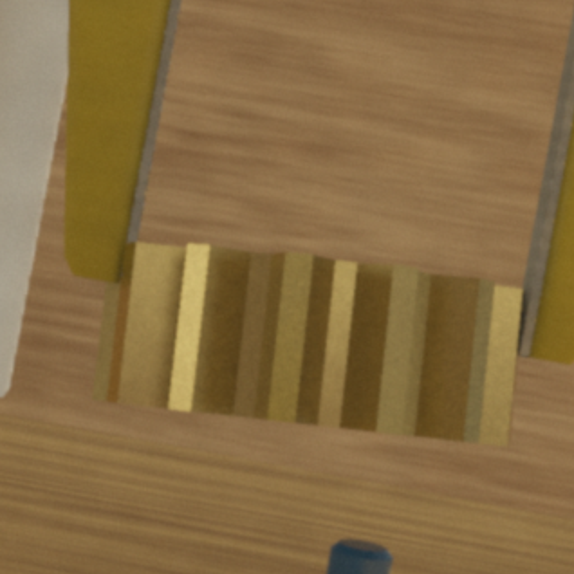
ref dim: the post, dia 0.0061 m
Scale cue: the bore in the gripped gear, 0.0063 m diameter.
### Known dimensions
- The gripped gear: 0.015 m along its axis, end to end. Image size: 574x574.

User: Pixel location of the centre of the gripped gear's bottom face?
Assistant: (300, 423)
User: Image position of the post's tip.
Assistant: (363, 545)
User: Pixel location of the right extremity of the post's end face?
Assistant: (387, 549)
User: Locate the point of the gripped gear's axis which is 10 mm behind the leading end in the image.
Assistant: (312, 317)
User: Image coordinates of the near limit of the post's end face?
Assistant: (362, 549)
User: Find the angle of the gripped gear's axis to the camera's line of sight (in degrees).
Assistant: 90°
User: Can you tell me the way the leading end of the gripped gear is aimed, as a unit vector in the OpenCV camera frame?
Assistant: [-0.11, 0.99, -0.11]
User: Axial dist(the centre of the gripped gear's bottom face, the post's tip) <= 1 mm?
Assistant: no
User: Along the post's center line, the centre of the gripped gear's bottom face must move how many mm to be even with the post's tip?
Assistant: 11 mm
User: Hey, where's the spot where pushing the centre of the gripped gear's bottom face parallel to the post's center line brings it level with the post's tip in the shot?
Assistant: (282, 532)
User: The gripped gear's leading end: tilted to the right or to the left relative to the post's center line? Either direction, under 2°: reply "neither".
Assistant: right
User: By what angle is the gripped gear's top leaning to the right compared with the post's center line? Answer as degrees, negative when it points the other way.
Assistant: -3
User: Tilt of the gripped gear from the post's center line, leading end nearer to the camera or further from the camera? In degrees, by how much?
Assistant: nearer, 8°
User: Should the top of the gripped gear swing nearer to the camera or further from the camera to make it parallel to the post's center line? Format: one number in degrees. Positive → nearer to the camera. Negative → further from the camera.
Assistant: 8
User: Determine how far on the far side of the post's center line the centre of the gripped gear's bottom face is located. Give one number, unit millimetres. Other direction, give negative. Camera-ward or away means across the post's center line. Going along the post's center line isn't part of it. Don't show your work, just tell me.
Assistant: -1
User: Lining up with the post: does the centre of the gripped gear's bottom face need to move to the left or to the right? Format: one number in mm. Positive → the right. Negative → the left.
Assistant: 8
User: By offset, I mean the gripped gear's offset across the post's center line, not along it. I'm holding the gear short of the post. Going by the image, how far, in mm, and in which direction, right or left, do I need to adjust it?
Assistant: 8 mm, right
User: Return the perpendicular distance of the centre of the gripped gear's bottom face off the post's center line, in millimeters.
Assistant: 8 mm
